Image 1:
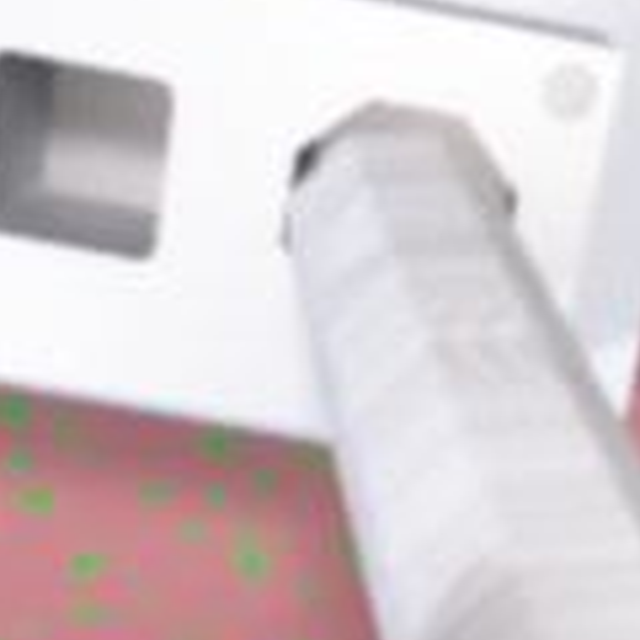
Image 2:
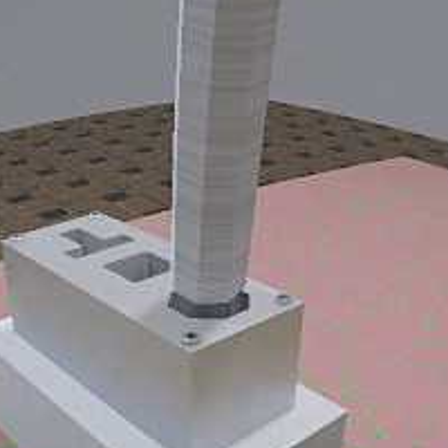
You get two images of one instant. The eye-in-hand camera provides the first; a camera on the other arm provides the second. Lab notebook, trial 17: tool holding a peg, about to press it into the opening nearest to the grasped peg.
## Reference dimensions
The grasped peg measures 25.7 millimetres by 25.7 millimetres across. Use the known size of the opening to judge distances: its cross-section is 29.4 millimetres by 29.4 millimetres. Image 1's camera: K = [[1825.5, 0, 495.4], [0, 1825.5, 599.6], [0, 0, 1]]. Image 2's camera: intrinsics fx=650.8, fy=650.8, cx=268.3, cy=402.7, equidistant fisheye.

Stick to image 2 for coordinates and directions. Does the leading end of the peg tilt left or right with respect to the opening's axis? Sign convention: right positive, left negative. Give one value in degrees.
-2
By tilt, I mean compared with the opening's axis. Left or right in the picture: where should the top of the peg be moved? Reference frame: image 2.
Left
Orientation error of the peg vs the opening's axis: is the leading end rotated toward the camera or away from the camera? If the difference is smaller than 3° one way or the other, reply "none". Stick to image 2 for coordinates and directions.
Away
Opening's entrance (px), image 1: [398, 219]
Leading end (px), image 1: [391, 233]
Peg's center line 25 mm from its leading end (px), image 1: [422, 312]
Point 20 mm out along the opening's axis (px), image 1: [389, 246]
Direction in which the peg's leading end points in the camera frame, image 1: [-0.19, -0.53, 0.83]
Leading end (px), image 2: [208, 279]
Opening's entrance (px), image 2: [209, 300]
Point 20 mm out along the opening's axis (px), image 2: [210, 249]
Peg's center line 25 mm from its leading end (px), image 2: [211, 223]
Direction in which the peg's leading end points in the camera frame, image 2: [-0.11, 0.62, 0.77]
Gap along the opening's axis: 8 mm
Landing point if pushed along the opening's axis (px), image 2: [207, 300]
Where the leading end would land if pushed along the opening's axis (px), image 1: [395, 222]
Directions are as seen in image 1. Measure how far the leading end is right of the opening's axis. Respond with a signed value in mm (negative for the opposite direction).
0
